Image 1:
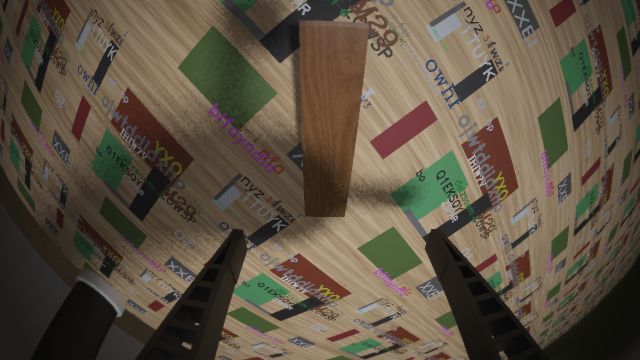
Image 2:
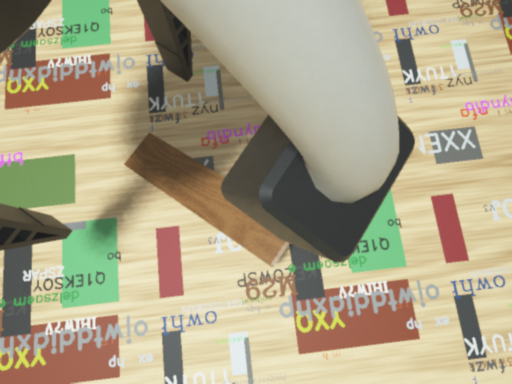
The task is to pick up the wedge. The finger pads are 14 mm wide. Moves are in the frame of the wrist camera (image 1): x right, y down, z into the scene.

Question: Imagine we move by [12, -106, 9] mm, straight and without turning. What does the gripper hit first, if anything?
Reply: The table

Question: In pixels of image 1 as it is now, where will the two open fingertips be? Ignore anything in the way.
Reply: [274, 51] and [431, 59]

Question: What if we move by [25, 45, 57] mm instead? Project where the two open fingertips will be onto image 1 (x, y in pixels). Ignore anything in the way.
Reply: [303, 279] and [421, 274]
